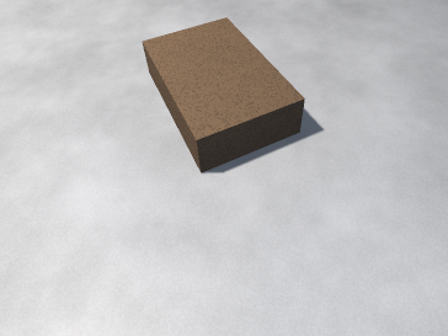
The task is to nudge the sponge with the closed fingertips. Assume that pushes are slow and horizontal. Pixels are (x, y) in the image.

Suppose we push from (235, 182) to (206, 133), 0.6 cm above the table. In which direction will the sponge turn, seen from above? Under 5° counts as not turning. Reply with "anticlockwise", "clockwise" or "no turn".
clockwise
